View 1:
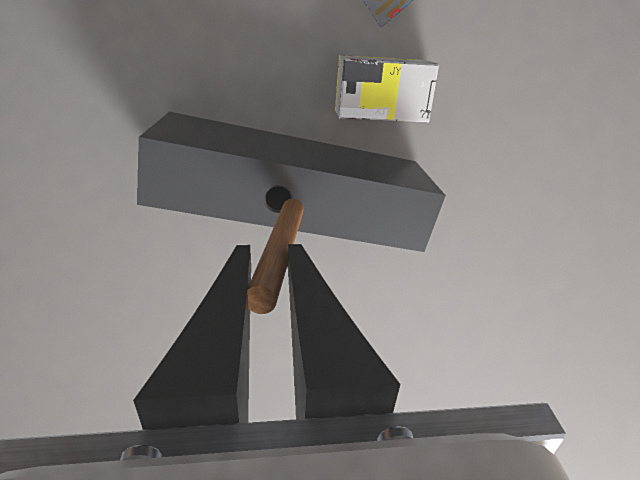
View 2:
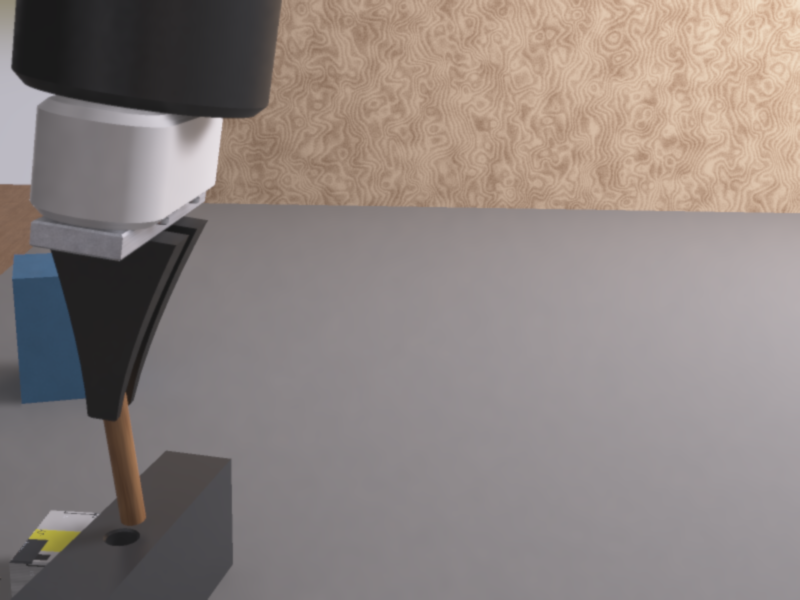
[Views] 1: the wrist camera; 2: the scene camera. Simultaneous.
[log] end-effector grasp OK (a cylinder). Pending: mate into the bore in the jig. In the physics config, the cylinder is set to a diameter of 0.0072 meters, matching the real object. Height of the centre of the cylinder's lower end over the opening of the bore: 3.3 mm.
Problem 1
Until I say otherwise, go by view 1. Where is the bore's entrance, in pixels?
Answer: (278,199)
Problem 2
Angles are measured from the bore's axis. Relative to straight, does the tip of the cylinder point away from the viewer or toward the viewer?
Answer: away
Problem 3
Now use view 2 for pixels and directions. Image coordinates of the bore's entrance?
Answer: (121,537)
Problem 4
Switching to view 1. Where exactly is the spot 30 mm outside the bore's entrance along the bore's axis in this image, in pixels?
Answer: (276,239)
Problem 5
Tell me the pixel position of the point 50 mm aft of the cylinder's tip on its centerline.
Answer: (267,281)
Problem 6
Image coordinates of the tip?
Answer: (293,208)
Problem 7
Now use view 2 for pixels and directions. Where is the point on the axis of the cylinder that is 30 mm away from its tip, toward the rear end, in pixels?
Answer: (118,429)
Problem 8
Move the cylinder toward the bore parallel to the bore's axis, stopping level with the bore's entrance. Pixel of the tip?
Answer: (133,528)
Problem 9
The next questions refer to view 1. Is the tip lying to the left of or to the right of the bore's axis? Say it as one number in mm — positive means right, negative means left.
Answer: 5.0
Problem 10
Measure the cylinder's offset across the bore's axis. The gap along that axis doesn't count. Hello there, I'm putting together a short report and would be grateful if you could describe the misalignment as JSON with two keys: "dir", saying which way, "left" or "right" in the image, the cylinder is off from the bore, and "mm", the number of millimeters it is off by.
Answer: {"dir": "right", "mm": 5.0}
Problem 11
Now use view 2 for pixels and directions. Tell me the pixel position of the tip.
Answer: (133,518)
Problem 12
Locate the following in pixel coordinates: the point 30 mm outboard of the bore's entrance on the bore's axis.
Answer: (116,440)
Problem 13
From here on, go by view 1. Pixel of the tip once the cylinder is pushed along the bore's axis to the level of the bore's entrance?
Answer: (292,204)
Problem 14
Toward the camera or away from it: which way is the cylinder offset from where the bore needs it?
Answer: Away
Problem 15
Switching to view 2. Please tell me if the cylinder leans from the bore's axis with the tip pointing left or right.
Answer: right
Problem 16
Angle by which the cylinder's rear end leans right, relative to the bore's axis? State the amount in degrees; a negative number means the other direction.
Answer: -6
